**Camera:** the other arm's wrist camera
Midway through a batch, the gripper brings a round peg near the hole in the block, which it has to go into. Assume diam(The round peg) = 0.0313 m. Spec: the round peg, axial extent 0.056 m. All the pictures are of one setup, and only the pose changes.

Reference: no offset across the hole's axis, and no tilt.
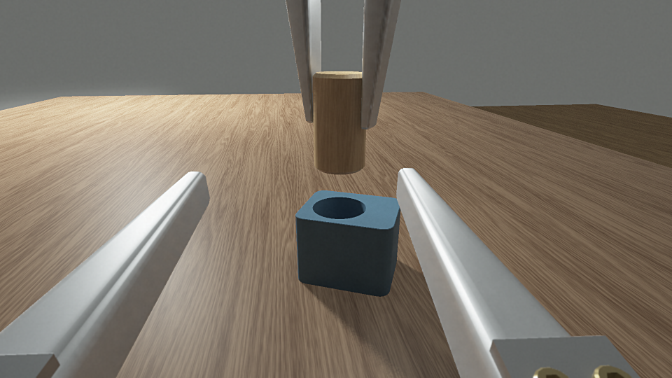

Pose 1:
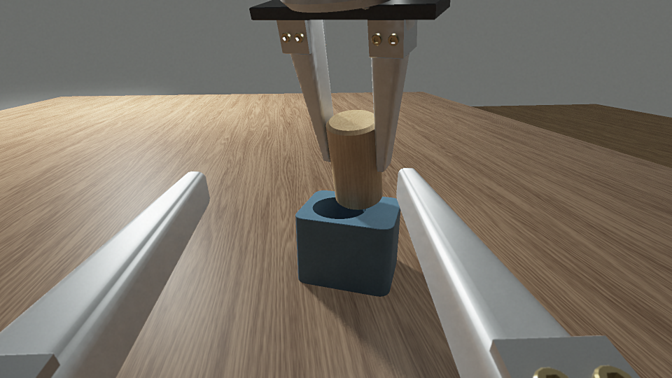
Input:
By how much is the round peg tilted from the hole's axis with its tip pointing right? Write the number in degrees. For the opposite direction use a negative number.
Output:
6
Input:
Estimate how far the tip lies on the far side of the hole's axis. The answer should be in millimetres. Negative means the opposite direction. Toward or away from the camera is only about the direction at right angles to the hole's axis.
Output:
9
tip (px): [359, 196]
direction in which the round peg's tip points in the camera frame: [0.10, 0.80, 0.59]

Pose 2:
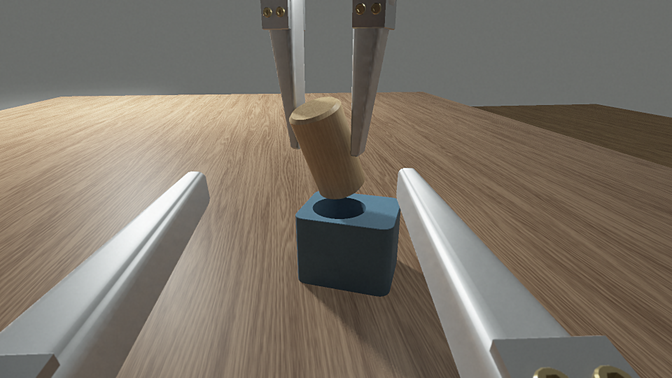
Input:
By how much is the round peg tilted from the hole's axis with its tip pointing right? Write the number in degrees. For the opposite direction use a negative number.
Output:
18
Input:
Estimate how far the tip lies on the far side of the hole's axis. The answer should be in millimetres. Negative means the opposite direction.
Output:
6
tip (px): [342, 186]
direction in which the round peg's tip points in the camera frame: [0.30, 0.78, 0.55]

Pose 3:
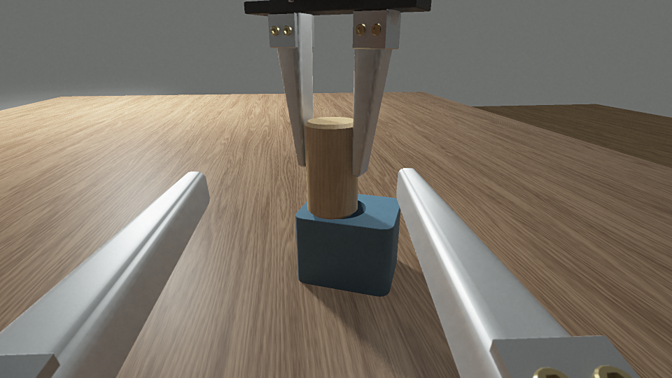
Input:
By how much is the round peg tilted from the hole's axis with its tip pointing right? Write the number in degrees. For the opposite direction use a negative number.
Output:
1
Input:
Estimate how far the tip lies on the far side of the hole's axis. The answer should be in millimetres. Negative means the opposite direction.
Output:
-8
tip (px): [332, 210]
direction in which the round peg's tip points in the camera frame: [0.01, 0.94, 0.35]

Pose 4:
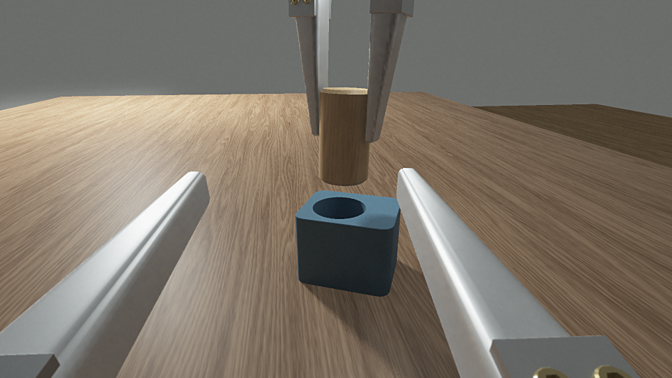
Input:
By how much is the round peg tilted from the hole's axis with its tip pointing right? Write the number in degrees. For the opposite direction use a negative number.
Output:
-1
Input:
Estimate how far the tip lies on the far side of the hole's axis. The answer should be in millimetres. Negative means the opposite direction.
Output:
4
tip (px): [343, 179]
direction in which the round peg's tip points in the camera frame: [-0.03, 0.94, 0.33]

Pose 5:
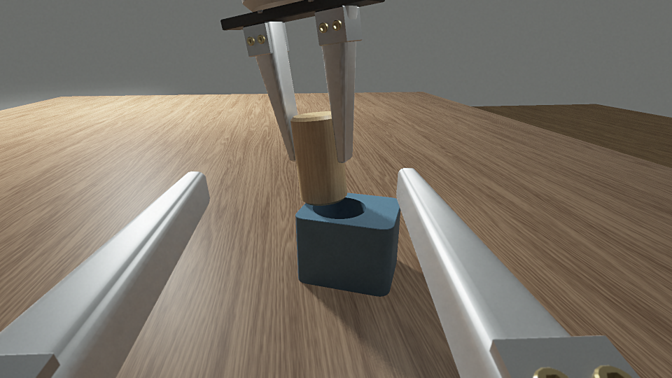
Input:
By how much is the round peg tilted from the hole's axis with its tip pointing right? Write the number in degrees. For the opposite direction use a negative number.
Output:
6
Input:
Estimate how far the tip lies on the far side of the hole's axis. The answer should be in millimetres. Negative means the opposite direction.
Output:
11
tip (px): [324, 198]
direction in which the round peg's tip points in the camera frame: [0.09, 0.94, 0.32]

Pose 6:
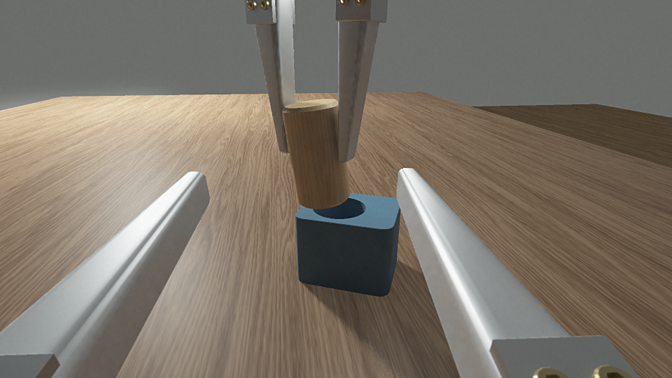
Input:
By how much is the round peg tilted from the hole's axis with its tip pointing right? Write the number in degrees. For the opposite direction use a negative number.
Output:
7
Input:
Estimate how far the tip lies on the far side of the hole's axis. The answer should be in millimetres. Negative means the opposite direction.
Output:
-18
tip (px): [324, 199]
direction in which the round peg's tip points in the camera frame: [0.12, 0.92, 0.36]

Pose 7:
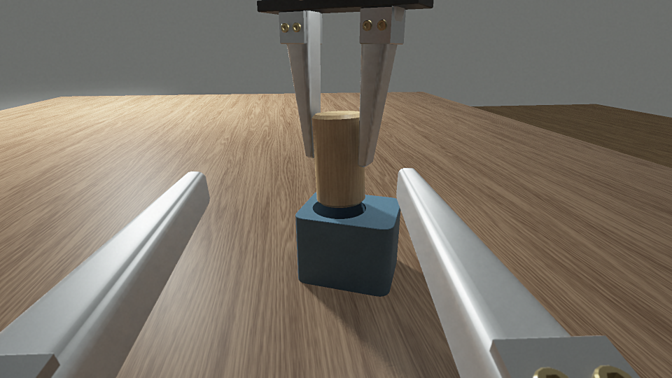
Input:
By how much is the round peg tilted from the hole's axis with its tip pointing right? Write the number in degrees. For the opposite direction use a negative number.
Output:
3
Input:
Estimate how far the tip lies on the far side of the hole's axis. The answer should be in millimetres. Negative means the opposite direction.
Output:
2
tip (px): [341, 200]
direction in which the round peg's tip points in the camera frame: [0.04, 0.95, 0.31]
